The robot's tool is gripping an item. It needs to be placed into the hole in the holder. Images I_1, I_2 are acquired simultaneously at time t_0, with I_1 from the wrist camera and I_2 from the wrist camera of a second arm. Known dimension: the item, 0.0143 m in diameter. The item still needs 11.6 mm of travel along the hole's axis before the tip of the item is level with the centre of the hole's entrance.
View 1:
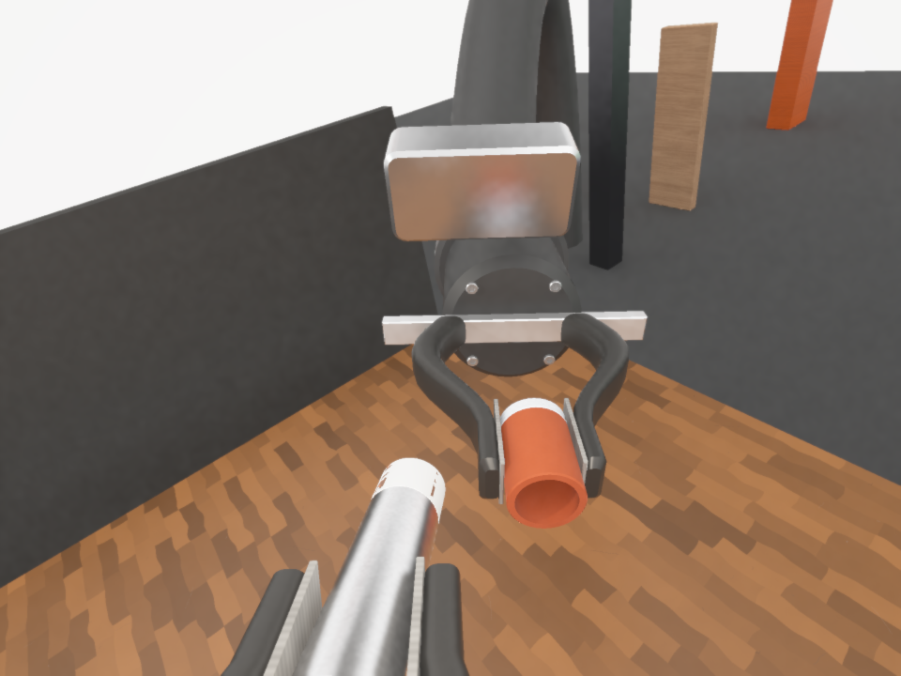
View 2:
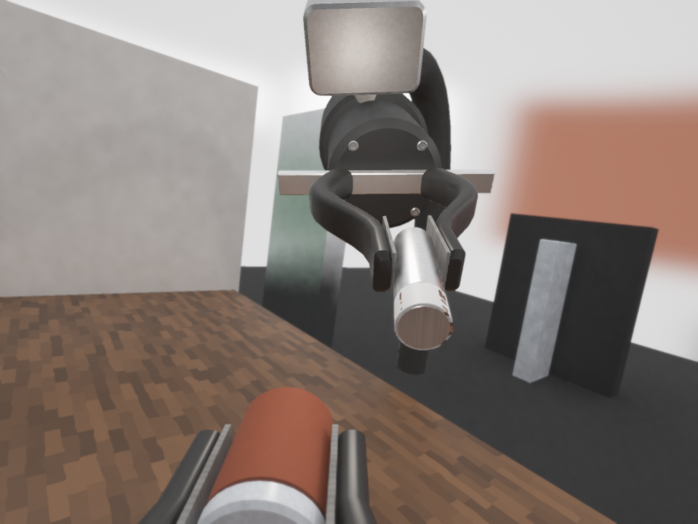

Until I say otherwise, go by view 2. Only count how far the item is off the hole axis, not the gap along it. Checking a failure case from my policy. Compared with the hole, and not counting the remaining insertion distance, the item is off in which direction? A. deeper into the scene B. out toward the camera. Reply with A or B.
B

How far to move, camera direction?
18 mm away from the camera.

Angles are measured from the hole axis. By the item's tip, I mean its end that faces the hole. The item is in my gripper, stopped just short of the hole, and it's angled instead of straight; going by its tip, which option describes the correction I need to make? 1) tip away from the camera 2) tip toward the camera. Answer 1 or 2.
2

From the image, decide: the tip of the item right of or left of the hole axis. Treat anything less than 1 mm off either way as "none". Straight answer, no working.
right

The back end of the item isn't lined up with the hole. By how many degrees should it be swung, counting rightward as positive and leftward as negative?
-6°

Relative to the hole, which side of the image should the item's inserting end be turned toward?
Right
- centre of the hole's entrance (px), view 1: x=546, y=502
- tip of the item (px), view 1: x=413, y=486
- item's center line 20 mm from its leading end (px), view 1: x=391, y=550
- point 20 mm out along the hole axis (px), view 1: x=560, y=574
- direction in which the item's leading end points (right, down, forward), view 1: [0.12, -0.29, 0.95]
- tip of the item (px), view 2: x=423, y=328
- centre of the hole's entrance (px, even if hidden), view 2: x=288, y=427
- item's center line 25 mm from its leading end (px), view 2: x=417, y=278
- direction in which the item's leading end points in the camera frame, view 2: [-0.10, 0.45, -0.89]
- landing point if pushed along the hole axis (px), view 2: x=433, y=349
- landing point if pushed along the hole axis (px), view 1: x=417, y=448
